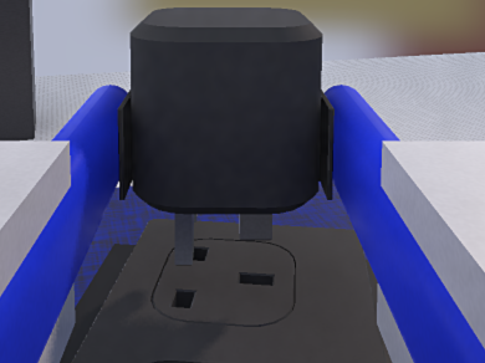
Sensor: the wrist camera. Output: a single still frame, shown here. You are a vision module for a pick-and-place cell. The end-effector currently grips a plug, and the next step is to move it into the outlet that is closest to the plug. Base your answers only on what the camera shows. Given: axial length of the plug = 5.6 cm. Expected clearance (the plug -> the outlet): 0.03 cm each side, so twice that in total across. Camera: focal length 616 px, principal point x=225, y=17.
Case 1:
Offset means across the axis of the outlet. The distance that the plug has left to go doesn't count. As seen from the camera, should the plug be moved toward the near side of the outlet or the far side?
far
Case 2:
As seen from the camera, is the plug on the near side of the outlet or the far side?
near
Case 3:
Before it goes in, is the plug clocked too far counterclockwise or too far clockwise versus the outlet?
counterclockwise
